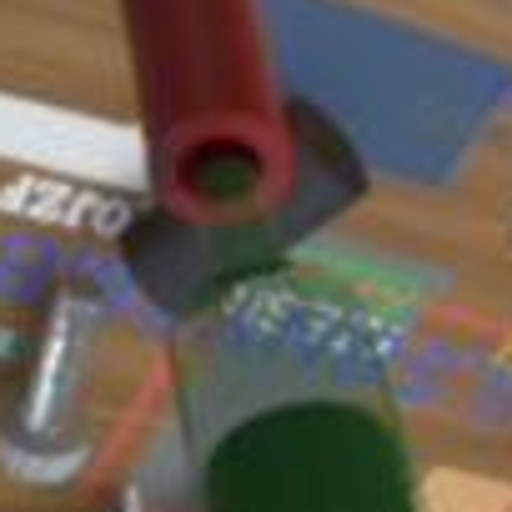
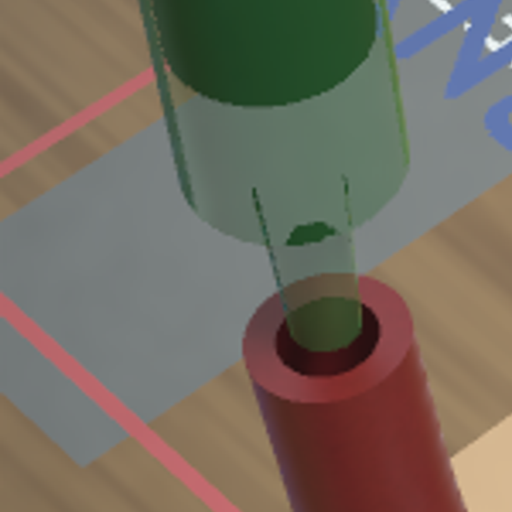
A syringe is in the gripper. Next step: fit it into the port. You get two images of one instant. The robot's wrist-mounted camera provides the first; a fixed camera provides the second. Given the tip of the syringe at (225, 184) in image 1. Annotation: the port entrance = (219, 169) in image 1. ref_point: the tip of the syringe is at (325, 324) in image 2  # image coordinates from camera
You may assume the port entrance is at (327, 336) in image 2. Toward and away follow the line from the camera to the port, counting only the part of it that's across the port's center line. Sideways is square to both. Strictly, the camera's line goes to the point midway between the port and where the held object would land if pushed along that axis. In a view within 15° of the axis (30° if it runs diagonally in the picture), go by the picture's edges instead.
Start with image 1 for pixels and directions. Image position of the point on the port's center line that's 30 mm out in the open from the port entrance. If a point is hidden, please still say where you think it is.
(268, 466)
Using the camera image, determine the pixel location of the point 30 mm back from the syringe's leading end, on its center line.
(303, 478)
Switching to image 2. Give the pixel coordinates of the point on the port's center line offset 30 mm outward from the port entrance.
(238, 33)
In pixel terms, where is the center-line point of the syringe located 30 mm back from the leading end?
(267, 19)
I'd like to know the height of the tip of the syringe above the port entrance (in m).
0.002 m
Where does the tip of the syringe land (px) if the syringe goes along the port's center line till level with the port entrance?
(330, 339)
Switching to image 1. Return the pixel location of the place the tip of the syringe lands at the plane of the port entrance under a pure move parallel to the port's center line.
(222, 170)
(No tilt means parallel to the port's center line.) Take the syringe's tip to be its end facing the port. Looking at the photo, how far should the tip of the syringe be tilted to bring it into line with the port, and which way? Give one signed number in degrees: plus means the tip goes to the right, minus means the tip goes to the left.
4°
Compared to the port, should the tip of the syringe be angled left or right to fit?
Right.
